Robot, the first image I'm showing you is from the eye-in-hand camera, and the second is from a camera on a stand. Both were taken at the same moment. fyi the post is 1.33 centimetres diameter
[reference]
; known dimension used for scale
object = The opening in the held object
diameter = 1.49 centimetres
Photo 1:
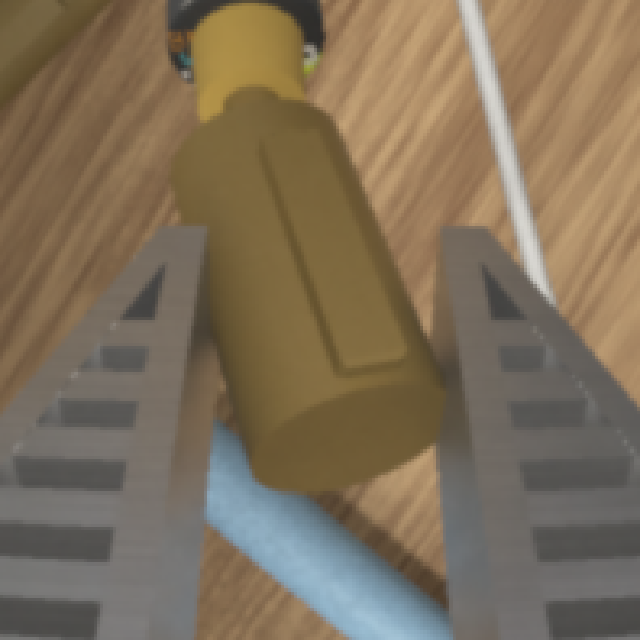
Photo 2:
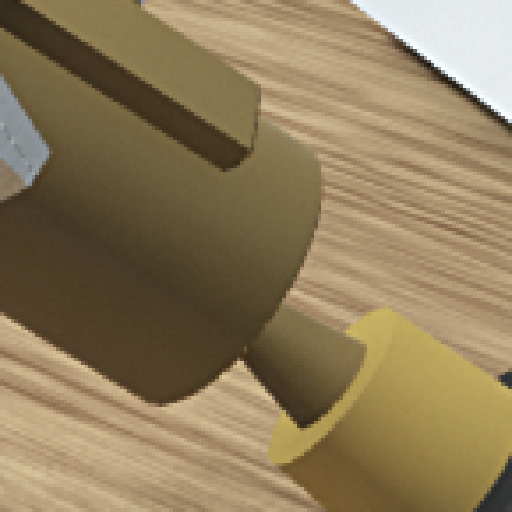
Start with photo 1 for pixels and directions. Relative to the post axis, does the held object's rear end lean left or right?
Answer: right
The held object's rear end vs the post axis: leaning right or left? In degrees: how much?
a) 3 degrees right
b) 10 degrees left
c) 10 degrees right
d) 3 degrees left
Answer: c
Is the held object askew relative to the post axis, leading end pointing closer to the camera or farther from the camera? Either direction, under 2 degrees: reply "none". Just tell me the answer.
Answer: none
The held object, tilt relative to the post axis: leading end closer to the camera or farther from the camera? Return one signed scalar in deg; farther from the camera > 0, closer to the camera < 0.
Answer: 0
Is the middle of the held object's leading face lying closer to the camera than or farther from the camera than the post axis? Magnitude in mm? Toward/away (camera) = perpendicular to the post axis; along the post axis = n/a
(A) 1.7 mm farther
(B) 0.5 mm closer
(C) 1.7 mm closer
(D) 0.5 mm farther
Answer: C
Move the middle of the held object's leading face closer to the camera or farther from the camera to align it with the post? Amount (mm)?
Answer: farther, 1.7 mm
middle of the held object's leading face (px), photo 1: [256, 162]
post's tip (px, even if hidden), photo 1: [255, 151]
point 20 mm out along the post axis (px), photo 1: [270, 307]
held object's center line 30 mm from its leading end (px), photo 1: [342, 408]
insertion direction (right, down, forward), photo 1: [-0.11, -0.75, 0.65]
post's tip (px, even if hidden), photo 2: [249, 321]
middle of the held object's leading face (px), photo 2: [228, 275]
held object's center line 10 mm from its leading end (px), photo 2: [98, 192]
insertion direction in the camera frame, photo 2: [0.76, 0.61, 0.21]
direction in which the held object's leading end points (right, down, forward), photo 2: [0.77, 0.52, 0.37]
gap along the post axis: 3.0 mm
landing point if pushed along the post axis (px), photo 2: [266, 304]
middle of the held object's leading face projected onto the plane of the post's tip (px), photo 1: [254, 140]
